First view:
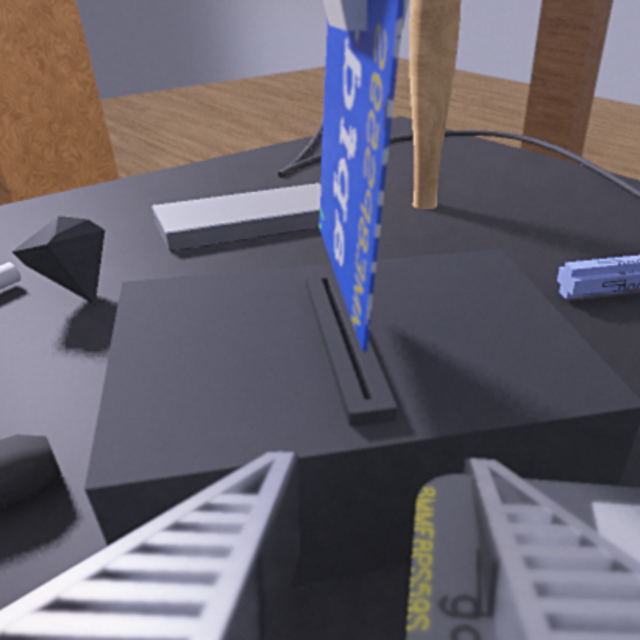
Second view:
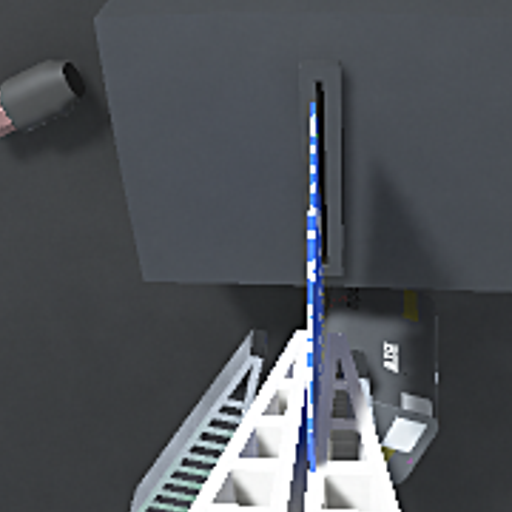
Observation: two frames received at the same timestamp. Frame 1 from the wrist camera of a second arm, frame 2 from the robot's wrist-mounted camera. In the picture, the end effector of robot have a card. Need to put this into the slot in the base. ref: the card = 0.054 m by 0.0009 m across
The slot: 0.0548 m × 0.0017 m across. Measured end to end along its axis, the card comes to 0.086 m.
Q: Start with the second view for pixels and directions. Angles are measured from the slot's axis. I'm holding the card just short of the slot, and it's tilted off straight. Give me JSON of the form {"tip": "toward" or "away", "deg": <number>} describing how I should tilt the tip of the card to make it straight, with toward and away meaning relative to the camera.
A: {"tip": "away", "deg": 3}
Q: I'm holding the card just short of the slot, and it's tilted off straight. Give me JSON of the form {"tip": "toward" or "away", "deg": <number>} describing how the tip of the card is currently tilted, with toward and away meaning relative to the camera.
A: {"tip": "toward", "deg": 3}
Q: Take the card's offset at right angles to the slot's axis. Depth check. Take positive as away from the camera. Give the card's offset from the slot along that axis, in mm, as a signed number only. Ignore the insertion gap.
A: -2.1
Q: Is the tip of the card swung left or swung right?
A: It's swung left.
